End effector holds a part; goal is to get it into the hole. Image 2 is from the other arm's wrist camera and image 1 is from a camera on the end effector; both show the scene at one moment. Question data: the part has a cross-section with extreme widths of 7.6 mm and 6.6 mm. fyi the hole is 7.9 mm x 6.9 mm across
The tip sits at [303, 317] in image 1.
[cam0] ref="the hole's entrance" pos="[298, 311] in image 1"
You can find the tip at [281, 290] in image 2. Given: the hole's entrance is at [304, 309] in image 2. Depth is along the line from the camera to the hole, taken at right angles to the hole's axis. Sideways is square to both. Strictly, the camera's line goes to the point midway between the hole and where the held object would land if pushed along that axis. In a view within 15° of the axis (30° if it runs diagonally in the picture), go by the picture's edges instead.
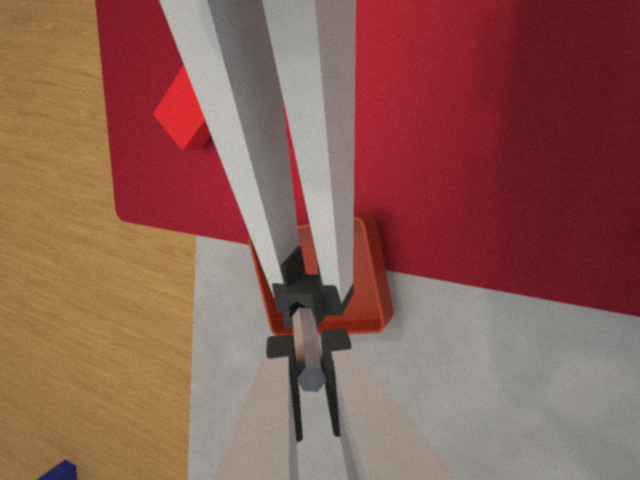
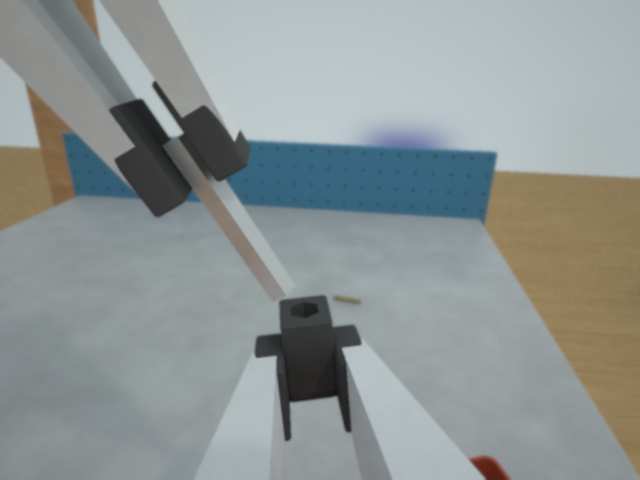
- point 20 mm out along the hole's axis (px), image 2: [297, 235]
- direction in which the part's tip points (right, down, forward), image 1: [-0.09, -0.24, 0.97]
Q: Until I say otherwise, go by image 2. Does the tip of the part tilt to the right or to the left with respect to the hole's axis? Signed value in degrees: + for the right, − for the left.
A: 25
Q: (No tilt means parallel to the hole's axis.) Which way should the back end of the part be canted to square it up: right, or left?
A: It should be canted right.
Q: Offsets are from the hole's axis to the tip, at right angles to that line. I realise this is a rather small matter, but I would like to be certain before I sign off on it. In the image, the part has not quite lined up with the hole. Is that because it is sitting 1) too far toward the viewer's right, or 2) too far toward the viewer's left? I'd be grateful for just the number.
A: 2
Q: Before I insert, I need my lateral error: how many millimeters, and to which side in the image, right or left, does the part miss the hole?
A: 5 mm, left
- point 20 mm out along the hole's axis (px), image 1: [273, 335]
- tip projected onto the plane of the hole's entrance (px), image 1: [310, 309]
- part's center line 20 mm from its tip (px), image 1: [307, 342]
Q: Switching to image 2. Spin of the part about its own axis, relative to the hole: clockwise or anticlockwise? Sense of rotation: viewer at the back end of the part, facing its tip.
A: anticlockwise
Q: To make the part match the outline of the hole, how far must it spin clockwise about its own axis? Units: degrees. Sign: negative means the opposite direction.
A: 18
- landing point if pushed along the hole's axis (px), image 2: [284, 314]
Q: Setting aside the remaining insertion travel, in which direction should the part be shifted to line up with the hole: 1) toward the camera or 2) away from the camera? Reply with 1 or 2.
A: 2
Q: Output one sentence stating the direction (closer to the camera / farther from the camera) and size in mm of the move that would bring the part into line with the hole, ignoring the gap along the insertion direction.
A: Move it 1 mm farther from the camera.
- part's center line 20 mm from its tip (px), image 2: [235, 223]
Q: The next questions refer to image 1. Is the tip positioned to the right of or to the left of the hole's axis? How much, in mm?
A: right, 3 mm
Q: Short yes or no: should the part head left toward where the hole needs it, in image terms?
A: Yes
